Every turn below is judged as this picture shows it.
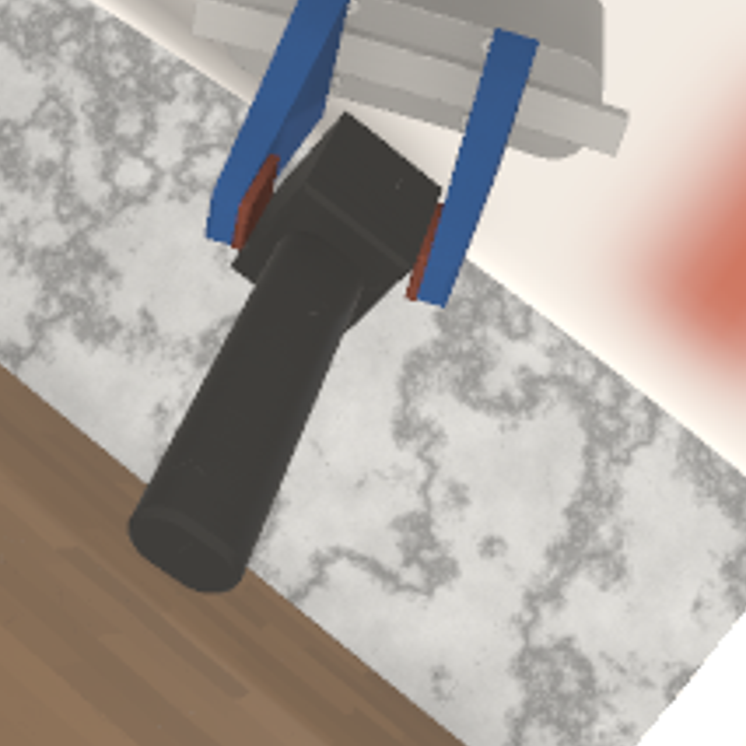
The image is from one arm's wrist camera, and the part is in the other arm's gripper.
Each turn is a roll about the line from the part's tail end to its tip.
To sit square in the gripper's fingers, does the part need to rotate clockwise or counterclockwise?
Counterclockwise

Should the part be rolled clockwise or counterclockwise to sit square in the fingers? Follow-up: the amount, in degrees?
Counterclockwise, 25 degrees
